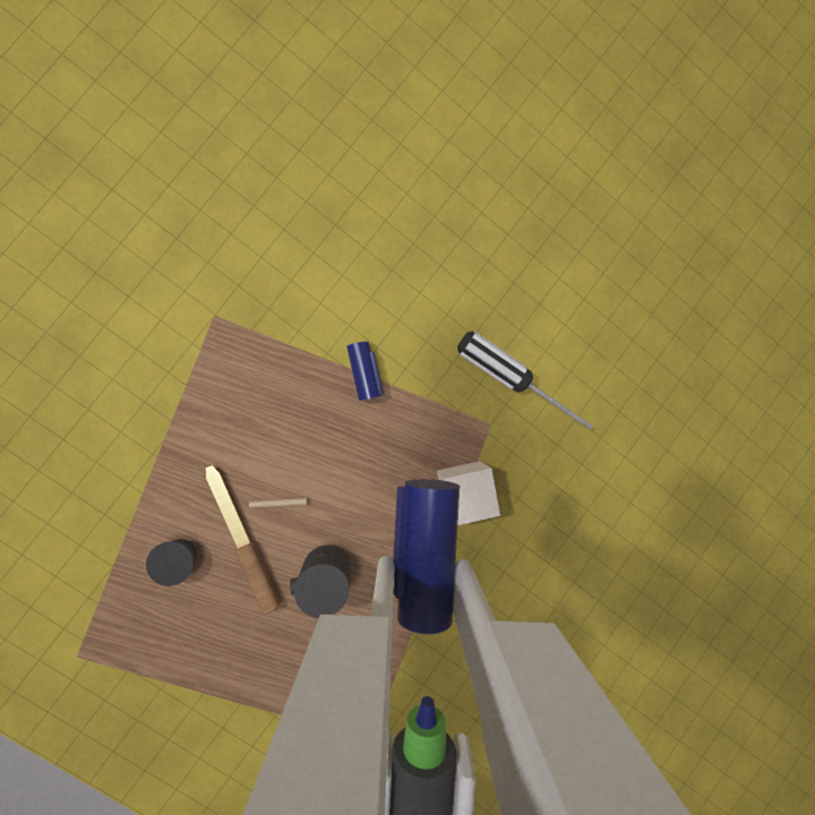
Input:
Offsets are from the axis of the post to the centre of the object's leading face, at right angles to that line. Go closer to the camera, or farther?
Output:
Closer.
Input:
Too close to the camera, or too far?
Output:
Too far.
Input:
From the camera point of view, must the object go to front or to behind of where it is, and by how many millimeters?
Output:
To front, 4.9 mm
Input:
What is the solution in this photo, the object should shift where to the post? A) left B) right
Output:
B
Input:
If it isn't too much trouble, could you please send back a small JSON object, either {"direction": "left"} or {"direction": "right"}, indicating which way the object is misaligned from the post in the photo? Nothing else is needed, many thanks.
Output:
{"direction": "left"}
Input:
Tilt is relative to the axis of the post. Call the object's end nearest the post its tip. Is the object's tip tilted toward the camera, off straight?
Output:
Yes.
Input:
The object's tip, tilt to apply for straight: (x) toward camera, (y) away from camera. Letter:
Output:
y
